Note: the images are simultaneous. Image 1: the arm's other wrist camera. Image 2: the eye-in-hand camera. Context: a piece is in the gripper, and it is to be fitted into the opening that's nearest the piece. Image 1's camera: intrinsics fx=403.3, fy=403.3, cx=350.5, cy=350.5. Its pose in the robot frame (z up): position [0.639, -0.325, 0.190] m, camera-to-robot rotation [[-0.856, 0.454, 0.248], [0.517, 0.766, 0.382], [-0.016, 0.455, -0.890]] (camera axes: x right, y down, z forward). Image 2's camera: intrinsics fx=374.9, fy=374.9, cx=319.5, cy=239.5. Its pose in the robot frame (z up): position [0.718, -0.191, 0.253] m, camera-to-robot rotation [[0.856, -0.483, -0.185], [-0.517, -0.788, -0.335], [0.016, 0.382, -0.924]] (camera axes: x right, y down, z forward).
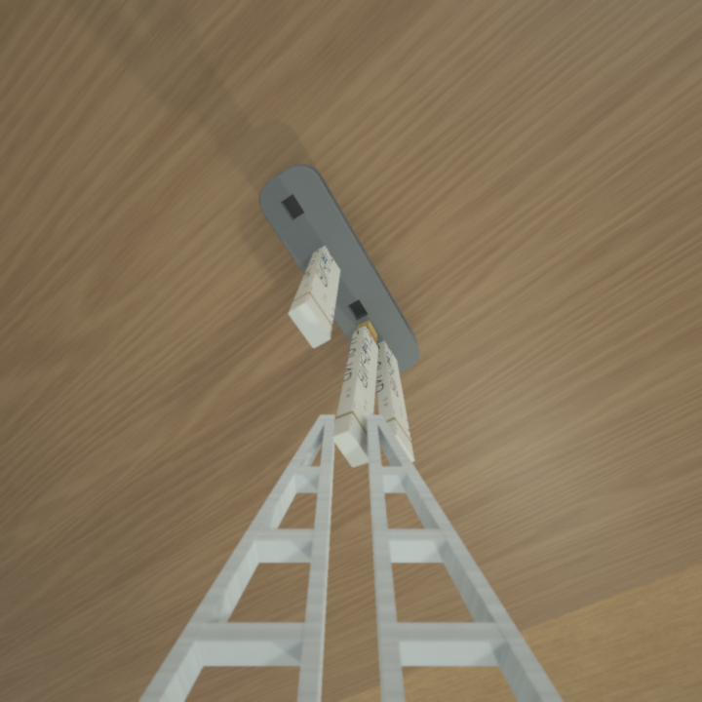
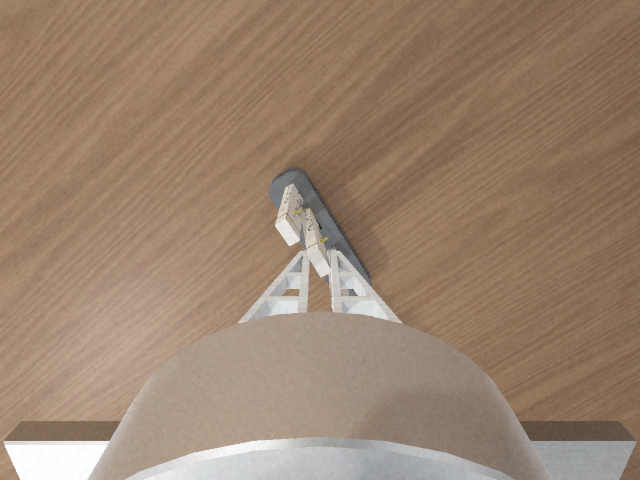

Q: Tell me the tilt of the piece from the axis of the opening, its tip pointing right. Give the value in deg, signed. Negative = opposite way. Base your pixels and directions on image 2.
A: -4
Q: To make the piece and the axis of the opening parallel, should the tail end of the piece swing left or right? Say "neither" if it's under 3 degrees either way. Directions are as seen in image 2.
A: left
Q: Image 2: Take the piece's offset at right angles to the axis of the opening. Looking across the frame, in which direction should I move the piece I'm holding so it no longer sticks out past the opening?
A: To the right.
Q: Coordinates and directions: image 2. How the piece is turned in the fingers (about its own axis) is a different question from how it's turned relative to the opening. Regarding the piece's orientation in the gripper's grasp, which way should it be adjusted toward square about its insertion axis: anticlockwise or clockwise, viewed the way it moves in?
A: Clockwise
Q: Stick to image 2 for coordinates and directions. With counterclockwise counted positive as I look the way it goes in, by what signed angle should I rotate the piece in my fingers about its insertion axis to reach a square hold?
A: -29°
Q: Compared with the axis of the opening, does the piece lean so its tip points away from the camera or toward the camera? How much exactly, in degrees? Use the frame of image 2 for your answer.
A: away, 2 degrees
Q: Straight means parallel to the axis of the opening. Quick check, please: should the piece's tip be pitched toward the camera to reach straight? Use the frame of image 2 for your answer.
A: Yes
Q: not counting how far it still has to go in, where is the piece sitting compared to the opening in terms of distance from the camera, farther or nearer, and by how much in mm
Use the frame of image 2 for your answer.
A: nearer, 9.1 mm
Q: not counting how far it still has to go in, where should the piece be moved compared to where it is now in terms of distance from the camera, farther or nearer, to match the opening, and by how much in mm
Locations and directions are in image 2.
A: farther, 9.1 mm
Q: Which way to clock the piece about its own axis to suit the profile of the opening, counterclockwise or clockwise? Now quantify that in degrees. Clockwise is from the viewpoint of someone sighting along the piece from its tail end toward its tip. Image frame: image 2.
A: counterclockwise, 3 degrees
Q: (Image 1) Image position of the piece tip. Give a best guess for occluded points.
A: [367, 329]
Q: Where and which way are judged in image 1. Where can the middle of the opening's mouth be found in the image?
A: [357, 310]
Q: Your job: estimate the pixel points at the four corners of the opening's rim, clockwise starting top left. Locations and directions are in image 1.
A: [346, 306], [358, 299], [368, 314], [356, 320]
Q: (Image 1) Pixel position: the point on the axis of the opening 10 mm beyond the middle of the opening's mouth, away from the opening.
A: [357, 318]
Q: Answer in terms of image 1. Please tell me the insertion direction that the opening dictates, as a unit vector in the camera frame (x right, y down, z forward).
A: [0.02, -0.45, 0.89]
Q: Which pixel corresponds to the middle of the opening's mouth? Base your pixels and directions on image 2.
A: [315, 225]
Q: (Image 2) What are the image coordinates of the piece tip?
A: [308, 213]
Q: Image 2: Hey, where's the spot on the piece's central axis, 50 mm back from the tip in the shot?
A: [314, 239]
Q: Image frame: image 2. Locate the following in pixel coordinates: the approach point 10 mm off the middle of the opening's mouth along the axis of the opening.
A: [315, 231]
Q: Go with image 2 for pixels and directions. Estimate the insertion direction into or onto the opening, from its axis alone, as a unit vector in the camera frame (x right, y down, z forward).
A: [-0.02, -0.38, 0.92]
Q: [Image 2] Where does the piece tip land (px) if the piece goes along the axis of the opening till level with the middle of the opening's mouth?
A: [308, 212]
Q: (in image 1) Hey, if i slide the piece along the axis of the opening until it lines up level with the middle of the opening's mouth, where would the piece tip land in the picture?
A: [367, 328]
